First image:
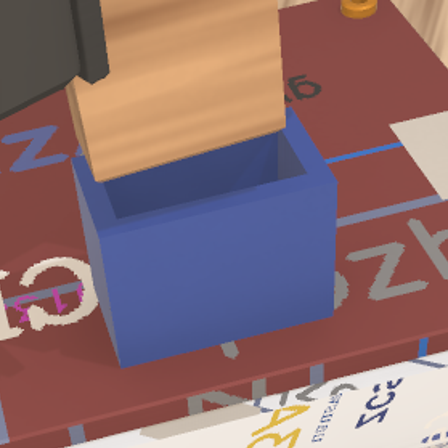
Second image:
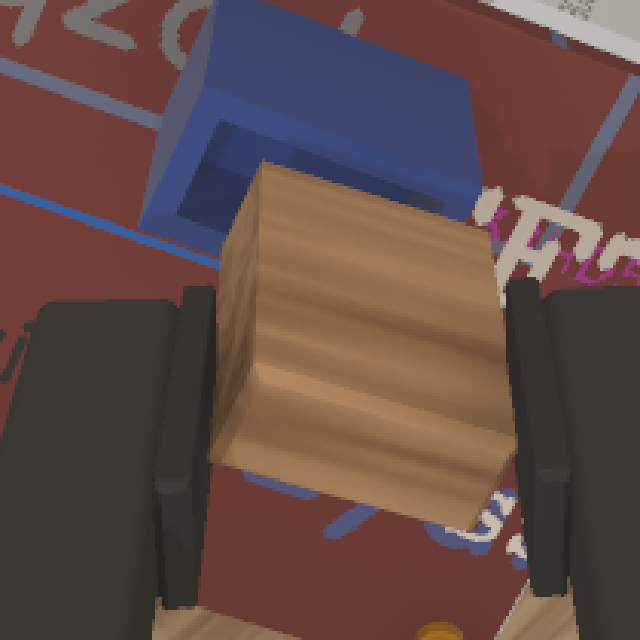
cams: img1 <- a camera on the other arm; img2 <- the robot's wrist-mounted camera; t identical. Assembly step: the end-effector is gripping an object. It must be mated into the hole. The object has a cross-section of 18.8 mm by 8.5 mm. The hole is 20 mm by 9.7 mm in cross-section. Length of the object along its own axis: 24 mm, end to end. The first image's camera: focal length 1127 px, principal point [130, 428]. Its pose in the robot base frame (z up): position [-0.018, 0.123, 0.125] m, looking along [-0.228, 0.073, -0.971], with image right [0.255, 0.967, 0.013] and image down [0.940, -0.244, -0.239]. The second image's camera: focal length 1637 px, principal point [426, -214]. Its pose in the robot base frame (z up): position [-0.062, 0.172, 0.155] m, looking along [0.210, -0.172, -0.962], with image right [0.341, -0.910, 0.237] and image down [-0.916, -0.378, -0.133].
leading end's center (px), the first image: [179, 138]
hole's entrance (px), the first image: [199, 169]
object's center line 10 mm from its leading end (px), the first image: [165, 43]
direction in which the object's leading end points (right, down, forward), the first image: [0.16, 0.67, 0.72]
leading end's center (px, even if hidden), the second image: [355, 233]
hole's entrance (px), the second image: [310, 209]
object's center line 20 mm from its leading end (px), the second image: [364, 418]
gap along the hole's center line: 7 mm
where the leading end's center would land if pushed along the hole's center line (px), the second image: [355, 186]
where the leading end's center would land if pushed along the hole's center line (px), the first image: [184, 193]

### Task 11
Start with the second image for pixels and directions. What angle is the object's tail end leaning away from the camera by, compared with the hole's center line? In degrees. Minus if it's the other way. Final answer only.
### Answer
3

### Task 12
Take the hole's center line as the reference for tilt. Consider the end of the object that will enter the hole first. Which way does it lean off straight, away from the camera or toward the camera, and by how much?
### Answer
Toward the camera, 3°

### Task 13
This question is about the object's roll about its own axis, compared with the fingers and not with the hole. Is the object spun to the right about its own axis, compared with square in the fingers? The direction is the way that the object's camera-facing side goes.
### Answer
yes

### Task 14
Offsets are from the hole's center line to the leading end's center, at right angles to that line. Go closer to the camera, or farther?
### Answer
Farther.

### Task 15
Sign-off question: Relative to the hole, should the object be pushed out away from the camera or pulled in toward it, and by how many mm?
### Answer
Out away from the camera, 2 mm

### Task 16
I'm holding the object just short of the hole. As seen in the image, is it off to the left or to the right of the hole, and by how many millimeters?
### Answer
To the right, 4 mm
